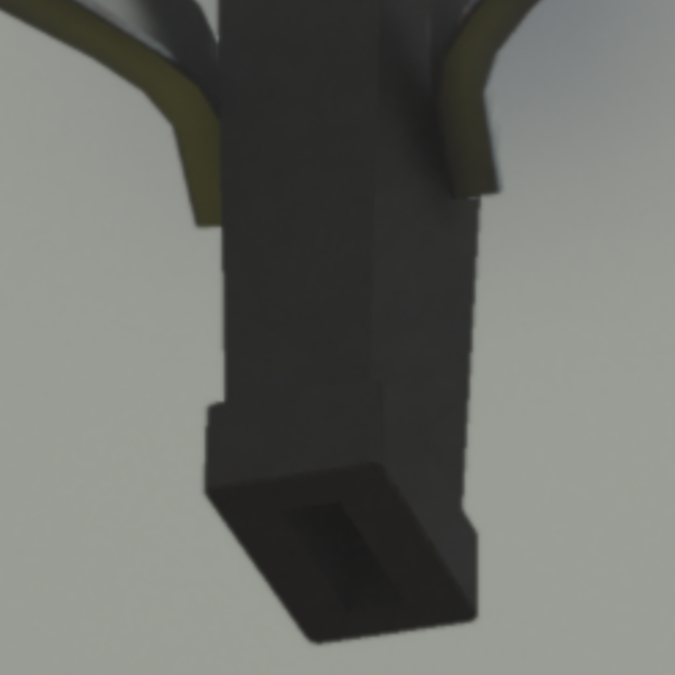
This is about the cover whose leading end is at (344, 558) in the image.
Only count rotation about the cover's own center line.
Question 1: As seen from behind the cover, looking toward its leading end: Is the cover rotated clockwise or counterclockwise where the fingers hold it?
Clockwise

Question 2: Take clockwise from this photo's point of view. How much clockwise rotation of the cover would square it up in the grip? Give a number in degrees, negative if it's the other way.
11.2
